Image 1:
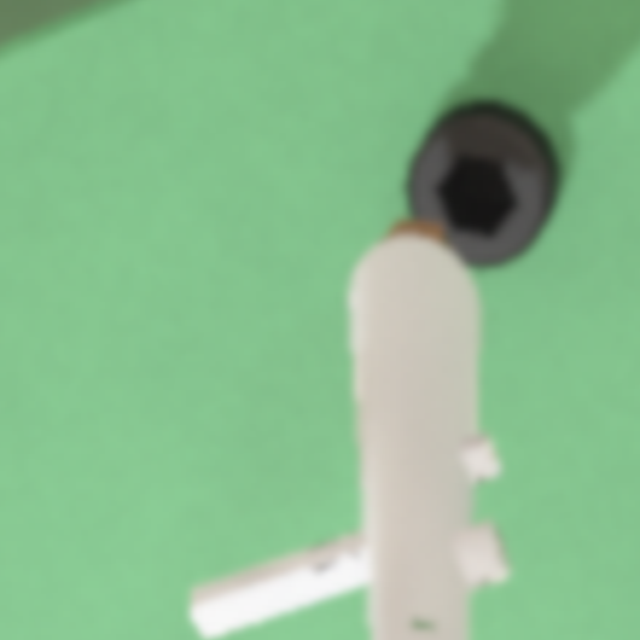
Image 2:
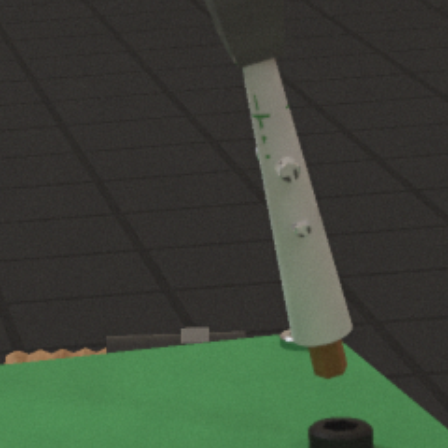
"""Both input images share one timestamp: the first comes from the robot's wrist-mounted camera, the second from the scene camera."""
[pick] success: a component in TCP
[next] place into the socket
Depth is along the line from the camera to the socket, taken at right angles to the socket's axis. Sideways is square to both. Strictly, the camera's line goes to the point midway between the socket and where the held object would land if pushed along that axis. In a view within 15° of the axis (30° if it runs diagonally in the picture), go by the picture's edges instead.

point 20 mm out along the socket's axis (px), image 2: (331, 240)
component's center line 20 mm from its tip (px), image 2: (291, 201)
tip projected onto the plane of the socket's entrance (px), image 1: (439, 212)
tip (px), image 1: (414, 254)
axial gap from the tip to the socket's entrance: 5.5 mm
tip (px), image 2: (331, 370)
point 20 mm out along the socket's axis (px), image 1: (378, 361)
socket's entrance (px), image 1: (476, 196)
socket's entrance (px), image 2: (340, 425)

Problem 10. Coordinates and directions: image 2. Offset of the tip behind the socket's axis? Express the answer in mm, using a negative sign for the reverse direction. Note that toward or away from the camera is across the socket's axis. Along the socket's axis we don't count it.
+1.8

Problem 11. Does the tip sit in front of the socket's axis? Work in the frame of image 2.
no

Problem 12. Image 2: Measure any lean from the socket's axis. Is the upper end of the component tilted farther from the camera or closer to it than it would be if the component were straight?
closer

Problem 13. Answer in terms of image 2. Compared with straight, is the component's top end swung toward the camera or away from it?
The top end is swung toward the camera.

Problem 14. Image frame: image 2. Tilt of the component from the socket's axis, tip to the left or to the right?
right

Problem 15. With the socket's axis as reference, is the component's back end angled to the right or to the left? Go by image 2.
left
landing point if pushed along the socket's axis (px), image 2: (333, 420)

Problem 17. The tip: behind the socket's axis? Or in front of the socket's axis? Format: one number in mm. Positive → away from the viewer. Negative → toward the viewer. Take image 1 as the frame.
+1.6

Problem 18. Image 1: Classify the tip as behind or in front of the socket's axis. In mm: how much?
1.6 mm behind
